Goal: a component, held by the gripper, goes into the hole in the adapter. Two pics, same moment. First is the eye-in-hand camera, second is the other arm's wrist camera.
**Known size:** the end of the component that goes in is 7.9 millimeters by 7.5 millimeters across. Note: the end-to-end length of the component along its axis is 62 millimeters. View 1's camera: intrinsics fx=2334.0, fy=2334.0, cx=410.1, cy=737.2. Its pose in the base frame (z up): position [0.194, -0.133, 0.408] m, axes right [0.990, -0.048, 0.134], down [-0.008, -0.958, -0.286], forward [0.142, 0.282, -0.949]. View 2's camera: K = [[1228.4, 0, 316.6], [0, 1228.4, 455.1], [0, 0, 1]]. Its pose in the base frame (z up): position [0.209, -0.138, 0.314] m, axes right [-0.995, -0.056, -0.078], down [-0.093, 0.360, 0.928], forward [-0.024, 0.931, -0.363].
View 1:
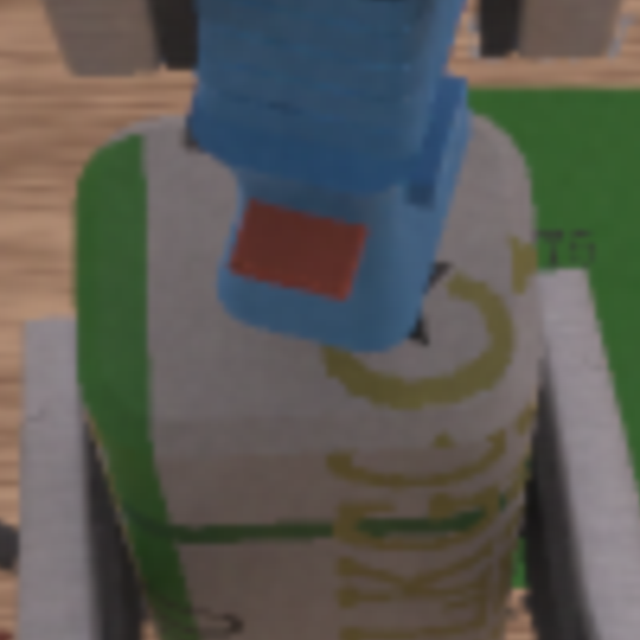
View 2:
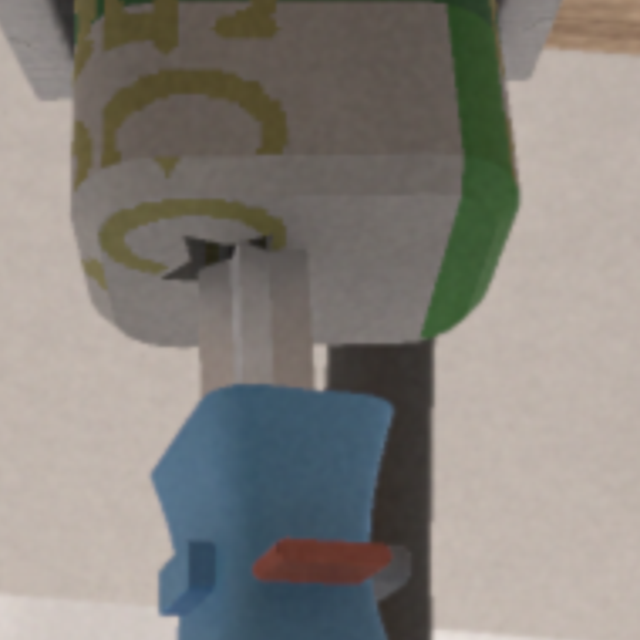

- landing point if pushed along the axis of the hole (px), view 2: [257, 254]

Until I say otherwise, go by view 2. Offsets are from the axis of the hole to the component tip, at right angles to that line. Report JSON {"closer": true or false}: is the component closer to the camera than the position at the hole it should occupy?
{"closer": true}

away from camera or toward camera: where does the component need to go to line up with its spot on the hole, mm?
away from camera, 1.5 mm

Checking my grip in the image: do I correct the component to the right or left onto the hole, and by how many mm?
Left, 2.0 mm

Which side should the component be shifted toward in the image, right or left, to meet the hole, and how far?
Left, 2.0 mm
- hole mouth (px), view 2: [229, 266]
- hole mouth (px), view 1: [379, 289]
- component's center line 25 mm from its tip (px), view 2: [271, 622]
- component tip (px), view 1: [349, 305]
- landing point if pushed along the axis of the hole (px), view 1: [350, 312]

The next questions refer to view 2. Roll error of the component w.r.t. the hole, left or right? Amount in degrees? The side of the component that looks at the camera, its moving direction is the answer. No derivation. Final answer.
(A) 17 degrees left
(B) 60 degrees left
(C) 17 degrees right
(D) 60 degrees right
C

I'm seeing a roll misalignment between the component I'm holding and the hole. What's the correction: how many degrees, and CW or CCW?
17° CCW
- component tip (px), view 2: [257, 267]
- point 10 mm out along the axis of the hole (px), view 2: [233, 395]
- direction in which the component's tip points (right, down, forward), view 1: [0.00, 0.28, 0.96]

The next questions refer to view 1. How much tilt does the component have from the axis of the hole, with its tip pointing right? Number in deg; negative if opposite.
0
